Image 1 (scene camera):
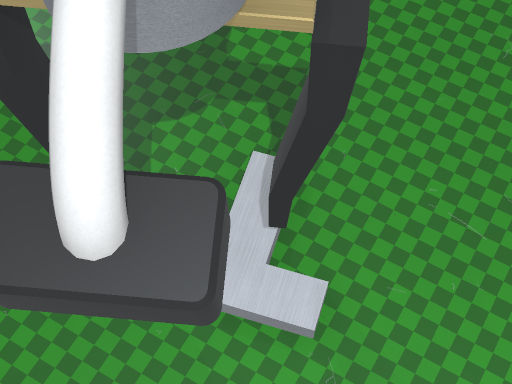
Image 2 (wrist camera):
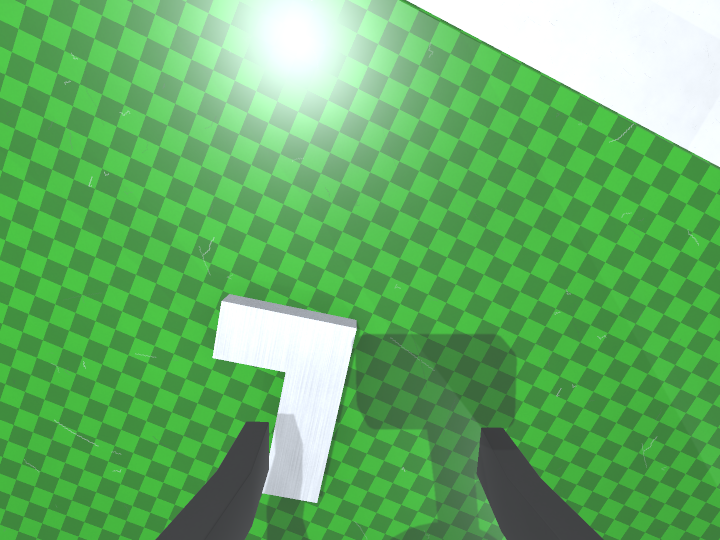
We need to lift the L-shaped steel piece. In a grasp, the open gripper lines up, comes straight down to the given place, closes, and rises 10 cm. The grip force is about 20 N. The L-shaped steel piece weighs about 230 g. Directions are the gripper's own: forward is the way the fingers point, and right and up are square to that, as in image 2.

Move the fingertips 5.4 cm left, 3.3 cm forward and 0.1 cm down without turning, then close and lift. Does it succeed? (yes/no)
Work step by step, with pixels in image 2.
Open fingertips: (155, 395) and (328, 400)
Their height above the table: 0.9 cm
Way in: a finger hits the L-shaped steel piece at (344, 382).
Answer: no
